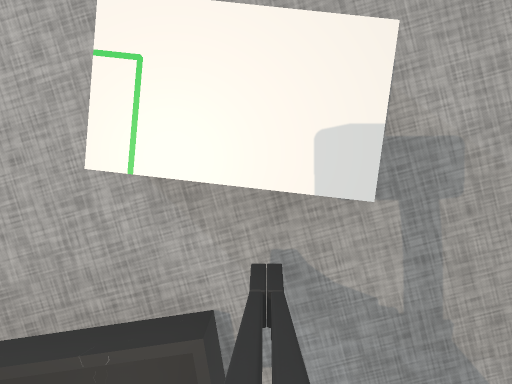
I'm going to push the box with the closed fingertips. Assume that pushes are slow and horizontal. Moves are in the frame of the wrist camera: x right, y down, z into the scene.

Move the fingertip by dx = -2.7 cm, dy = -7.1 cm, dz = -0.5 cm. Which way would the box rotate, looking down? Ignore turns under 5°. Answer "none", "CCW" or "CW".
CW

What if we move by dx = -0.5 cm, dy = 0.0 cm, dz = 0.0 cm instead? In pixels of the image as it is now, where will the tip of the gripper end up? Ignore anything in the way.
(253, 280)
